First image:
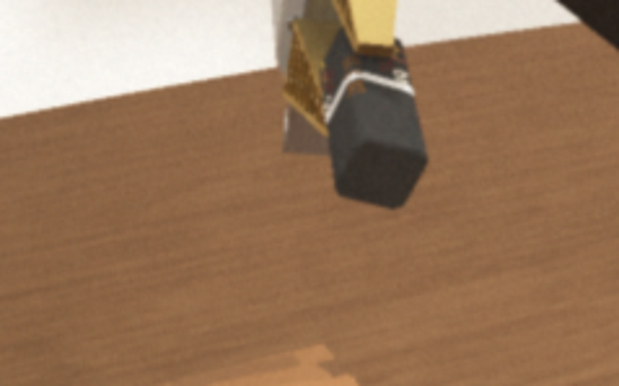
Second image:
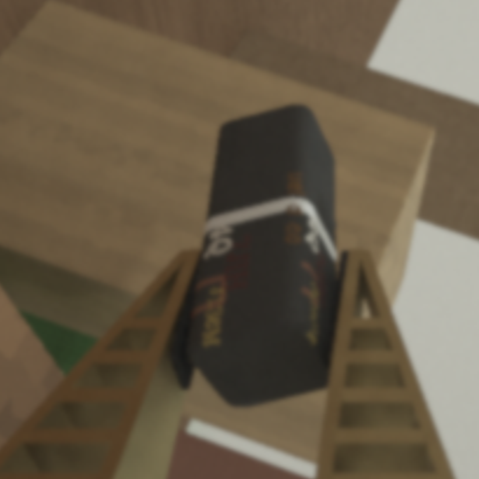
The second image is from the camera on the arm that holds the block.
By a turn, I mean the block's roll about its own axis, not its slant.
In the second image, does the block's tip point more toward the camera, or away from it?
away

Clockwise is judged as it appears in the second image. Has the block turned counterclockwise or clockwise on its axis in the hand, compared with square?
counterclockwise

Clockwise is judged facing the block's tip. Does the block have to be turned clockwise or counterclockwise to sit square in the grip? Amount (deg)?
13.5° counterclockwise
